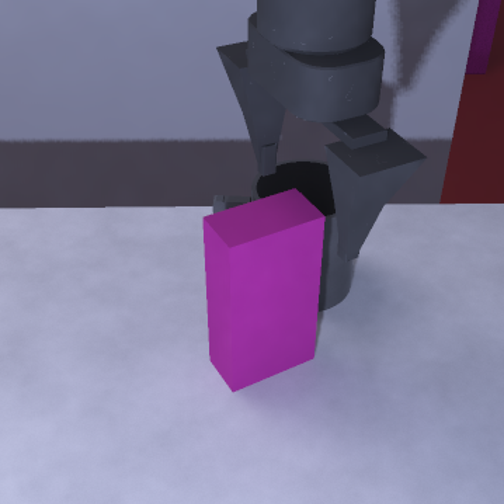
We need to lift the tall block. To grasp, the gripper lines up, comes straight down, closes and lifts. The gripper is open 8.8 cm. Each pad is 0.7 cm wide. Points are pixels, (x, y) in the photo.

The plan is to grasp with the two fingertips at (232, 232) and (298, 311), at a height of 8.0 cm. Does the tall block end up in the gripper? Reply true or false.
true
